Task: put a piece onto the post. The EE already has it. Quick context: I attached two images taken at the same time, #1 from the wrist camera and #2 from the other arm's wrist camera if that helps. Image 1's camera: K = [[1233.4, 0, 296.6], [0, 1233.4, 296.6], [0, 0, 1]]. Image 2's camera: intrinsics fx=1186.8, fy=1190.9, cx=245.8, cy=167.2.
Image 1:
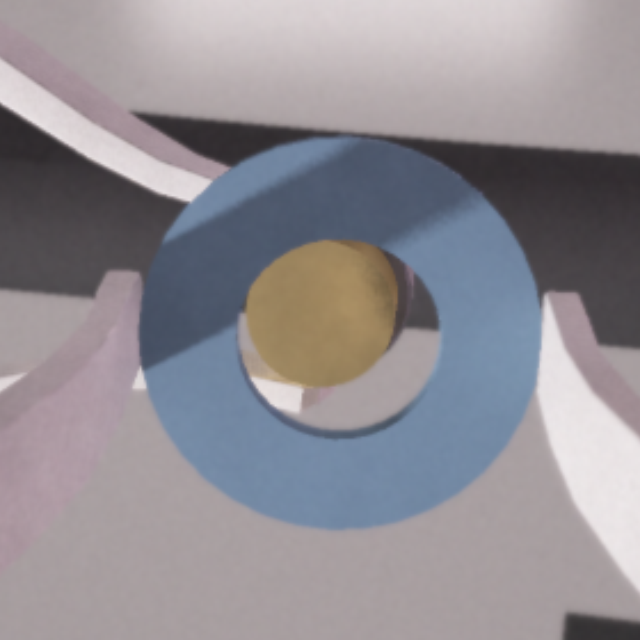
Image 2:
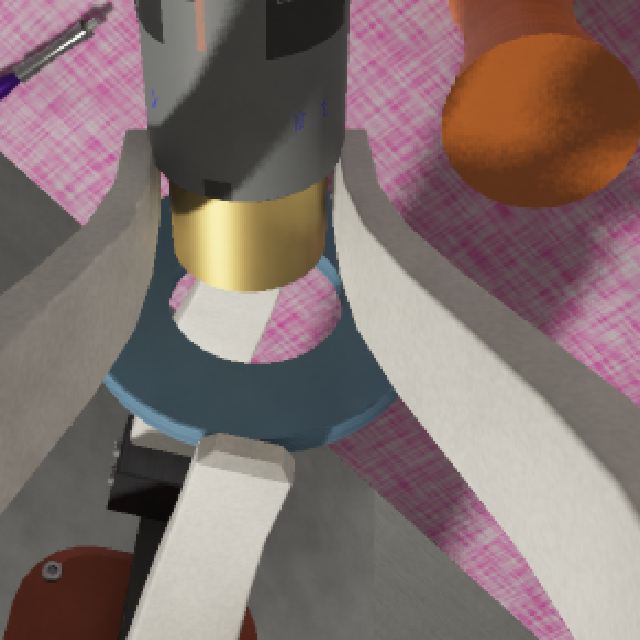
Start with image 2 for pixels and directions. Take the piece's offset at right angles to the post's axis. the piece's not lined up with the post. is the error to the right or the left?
to the right

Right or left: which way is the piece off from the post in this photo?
It's off to the right.

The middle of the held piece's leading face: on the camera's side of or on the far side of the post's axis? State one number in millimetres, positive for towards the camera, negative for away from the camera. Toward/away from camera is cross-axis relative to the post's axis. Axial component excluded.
-3.9

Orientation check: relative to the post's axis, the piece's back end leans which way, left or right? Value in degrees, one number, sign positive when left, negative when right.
2

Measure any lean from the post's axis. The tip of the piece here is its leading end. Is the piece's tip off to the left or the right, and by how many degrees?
The right, 2°

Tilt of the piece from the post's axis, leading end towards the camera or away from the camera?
Towards
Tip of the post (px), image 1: (319, 314)
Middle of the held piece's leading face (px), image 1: (339, 333)
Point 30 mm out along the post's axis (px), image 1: (297, 359)
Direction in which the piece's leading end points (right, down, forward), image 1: [0.05, -0.21, 0.98]
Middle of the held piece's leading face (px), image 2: (256, 293)
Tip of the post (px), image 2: (249, 239)
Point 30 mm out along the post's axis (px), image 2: (253, 380)
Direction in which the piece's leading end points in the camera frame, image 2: [0.02, -0.74, -0.67]
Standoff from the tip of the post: 14.6 mm
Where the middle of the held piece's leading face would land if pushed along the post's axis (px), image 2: (254, 221)
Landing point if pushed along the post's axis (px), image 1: (346, 314)

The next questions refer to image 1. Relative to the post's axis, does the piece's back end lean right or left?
Right
